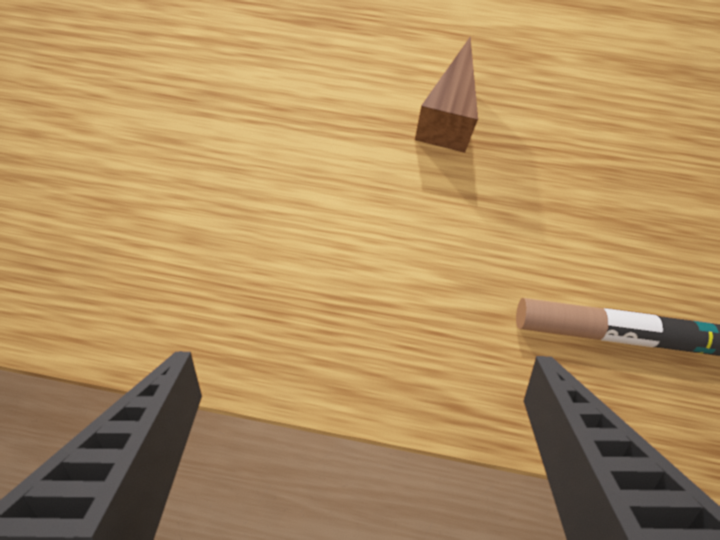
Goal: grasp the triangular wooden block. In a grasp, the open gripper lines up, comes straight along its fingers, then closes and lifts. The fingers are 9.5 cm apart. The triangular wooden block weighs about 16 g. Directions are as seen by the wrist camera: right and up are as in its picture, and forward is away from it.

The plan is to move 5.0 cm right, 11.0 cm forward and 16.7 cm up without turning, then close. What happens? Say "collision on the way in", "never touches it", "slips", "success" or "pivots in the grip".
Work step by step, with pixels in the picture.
Open fingertips: (365, 7) and (547, 9)
Their height above the table: 4.9 cm
Way in: clear.
Between the pads: nothing. They close 1.3 cm to the side of it.
Answer: never touches it
